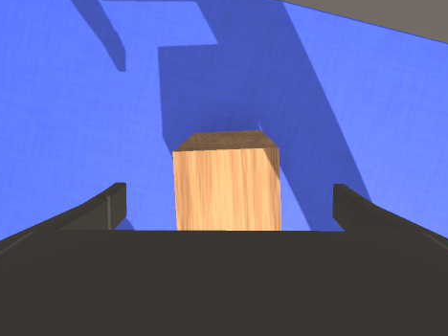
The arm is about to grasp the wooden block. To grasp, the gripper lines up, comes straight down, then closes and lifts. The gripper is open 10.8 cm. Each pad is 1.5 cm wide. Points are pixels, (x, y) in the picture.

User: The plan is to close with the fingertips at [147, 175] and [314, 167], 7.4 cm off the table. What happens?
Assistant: It's held firmly, and lifts cleanly.
